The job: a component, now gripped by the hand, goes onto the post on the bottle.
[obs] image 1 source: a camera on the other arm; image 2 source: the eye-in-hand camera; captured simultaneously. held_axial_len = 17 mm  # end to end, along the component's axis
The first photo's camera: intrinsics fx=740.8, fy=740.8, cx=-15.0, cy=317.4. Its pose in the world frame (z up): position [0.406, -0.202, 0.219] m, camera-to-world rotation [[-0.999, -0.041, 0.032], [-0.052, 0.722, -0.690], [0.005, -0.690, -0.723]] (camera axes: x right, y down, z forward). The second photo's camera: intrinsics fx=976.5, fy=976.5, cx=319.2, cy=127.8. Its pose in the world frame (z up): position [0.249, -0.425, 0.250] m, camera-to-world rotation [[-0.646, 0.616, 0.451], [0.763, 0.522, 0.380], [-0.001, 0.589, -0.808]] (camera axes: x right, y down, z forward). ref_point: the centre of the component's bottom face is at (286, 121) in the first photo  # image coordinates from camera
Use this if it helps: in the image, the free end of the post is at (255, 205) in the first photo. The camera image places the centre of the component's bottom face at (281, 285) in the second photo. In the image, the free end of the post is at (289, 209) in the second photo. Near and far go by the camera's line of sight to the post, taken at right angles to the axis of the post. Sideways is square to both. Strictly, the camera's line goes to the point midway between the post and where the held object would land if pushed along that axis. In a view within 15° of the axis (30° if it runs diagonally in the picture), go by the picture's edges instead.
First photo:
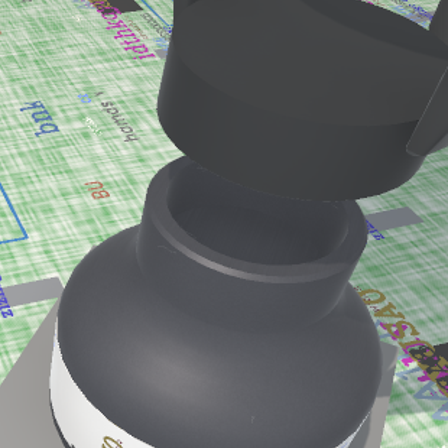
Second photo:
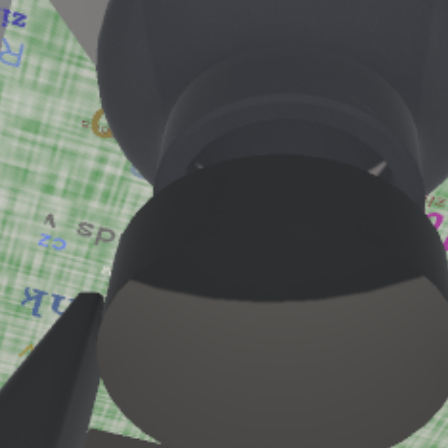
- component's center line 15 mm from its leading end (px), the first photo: (308, 58)
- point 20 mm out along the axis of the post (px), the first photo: (279, 134)
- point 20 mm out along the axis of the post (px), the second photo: (286, 284)
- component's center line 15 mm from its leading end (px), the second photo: (280, 352)
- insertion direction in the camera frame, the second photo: [0.00, -0.59, 0.81]
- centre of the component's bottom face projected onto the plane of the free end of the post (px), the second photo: (285, 201)
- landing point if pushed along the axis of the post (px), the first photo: (259, 201)
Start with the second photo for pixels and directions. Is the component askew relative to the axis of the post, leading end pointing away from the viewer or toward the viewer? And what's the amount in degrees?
0°
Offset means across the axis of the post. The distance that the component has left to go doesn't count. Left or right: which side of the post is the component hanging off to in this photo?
left
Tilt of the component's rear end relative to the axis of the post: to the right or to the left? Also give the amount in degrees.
right, 1°
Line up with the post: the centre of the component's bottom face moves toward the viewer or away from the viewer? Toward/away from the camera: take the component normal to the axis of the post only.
away
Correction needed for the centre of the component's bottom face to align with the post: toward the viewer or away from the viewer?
away
